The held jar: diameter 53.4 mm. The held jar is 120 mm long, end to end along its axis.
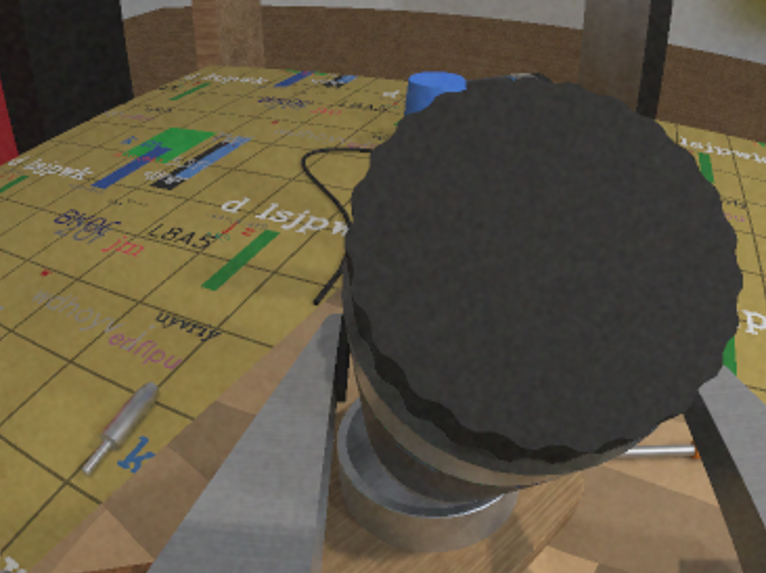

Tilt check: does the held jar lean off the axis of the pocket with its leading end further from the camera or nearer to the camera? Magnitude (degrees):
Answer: 32° further
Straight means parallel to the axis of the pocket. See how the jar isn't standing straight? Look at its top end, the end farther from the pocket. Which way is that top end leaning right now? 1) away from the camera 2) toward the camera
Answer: 2
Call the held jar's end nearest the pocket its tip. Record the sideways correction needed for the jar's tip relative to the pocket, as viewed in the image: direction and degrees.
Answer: Right, 4°
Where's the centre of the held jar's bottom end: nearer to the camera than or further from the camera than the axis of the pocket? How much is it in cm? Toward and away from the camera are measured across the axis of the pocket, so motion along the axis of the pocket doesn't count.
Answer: 0.38 cm nearer
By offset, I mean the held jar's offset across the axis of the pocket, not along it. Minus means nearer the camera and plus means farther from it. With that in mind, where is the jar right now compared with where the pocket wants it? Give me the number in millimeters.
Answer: -3.8 mm
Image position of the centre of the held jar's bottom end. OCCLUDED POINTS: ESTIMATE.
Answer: (453, 417)
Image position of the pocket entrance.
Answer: (433, 437)
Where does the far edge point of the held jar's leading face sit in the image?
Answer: (462, 341)
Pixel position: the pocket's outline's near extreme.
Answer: (426, 508)
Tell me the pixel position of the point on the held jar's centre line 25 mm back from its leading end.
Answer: (463, 401)
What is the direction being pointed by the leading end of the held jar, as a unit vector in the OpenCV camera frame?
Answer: [-0.02, 0.42, 0.91]
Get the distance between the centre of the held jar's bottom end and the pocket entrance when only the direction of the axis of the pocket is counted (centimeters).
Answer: 1.44
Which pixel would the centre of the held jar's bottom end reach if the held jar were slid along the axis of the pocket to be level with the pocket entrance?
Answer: (451, 447)
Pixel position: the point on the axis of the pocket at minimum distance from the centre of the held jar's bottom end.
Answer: (434, 407)
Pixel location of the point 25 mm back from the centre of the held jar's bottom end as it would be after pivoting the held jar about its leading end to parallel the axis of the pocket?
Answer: (459, 357)
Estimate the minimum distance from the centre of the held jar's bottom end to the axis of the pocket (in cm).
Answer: 0.72
